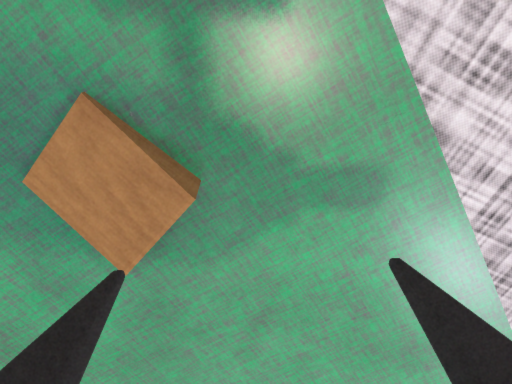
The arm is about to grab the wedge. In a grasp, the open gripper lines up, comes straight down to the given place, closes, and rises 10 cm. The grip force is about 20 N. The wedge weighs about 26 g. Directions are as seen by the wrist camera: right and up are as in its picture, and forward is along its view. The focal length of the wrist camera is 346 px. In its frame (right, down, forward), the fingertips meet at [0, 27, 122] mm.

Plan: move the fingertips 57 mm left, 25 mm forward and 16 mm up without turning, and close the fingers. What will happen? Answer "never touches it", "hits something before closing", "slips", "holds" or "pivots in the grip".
never touches it

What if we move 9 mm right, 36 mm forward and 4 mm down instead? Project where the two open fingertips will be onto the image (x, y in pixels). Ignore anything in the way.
[174, 264] and [378, 255]

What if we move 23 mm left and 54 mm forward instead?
[119, 248] and [303, 240]

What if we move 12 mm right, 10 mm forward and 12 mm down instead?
[167, 298] and [411, 287]

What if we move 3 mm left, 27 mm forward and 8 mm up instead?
[142, 239] and [358, 230]

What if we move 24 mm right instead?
[193, 273] and [456, 261]

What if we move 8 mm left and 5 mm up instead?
[102, 259] and [366, 247]
